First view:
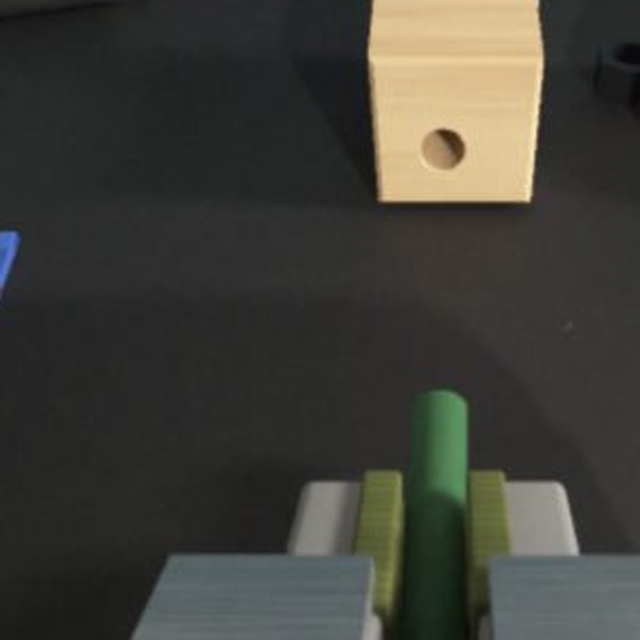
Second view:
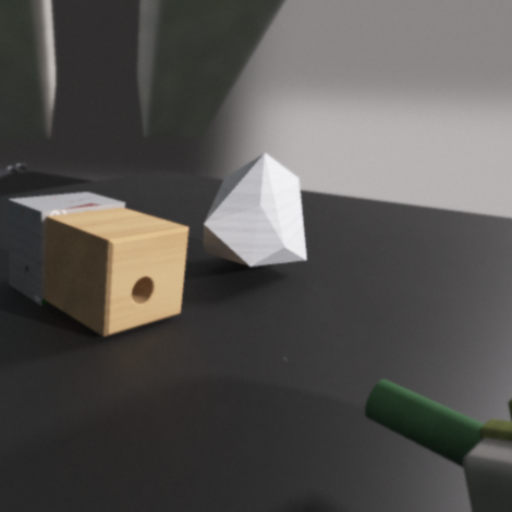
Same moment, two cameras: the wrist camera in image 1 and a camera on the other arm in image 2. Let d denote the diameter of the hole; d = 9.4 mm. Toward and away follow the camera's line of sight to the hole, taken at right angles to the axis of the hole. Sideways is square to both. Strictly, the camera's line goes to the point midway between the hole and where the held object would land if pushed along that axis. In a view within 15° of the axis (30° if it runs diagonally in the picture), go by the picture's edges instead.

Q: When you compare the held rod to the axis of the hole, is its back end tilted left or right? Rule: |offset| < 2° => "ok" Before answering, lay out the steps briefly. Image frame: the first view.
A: Tip at [439, 409]
30 mm back along its center line: [434, 567]
If it were straight, that would be at [438, 566]
The difference has a component of 4.2 px left
At about 7.01 px/mm, that's 4.2 / 7.01 = 0.6 mm
Its back end leans asin(0.6 / 30) = 1° that way, so its tip points right
Final answer: ok
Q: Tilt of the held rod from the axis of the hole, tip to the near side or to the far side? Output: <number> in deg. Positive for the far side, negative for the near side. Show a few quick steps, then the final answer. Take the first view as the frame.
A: If it were straight, the held rod would be seen about 48° from end-on
It's seen about 48° from end-on
Its back end leans 48 - 48 = 0°
Final answer: 0
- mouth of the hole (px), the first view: [442, 151]
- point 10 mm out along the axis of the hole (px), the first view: [442, 179]
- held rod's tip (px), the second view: [376, 398]
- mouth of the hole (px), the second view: [143, 291]
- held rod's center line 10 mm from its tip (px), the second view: [428, 423]
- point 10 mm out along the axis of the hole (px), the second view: [164, 301]
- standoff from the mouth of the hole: 73.7 mm
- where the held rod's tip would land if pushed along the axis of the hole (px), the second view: [142, 289]
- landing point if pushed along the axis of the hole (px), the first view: [441, 148]
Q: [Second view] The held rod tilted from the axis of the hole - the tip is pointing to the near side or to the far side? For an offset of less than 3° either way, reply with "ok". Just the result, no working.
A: ok
